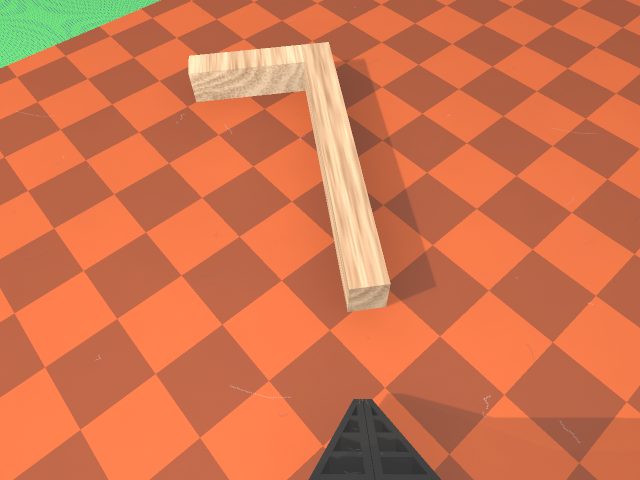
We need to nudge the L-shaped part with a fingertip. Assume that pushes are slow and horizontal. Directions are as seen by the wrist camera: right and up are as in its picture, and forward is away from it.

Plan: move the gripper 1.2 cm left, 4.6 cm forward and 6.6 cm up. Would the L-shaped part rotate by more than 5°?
No

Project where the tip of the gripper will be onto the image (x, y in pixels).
[326, 230]

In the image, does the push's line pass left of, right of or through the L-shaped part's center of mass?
Through it

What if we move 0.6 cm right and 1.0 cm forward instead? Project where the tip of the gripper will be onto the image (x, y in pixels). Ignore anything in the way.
[375, 399]
